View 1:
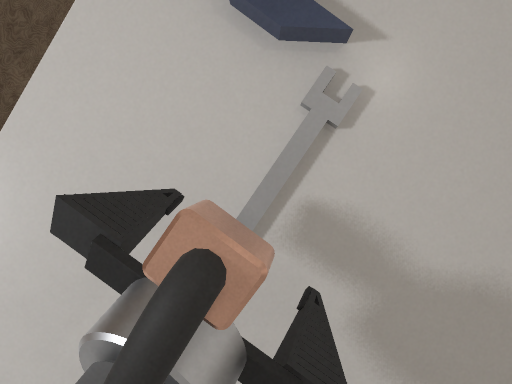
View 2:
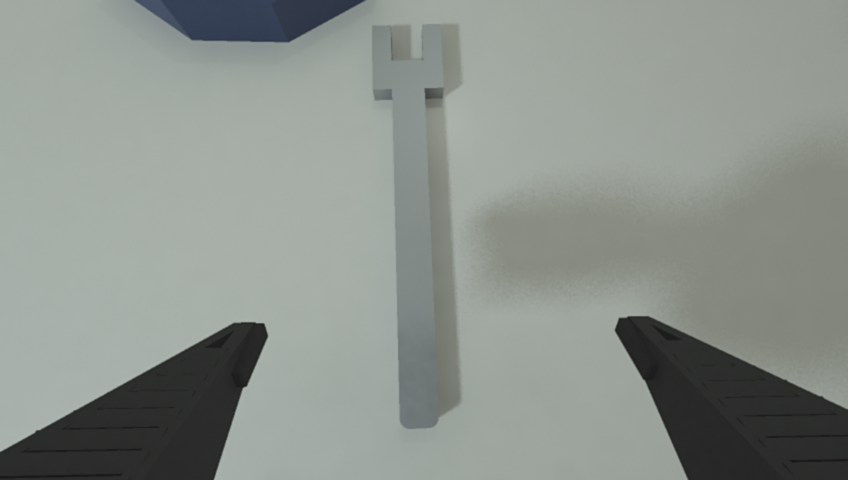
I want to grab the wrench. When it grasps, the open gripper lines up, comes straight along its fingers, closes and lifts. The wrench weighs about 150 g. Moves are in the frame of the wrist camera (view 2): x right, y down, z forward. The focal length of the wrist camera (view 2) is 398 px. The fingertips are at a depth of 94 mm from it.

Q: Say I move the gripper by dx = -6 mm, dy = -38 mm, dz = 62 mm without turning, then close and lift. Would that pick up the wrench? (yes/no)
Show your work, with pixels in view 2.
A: Open fingertips: (313, 194) and (523, 192)
Their height above the table: 7 mm
Way in: clear.
The fingers overlap it by 3 mm from their tips.
Width at the pads: 12 mm
Once gripped, the pads press on it head-on.
Weight: about 150 g
Center of mass: (411, 188)
The pads can hold that.
Answer: yes
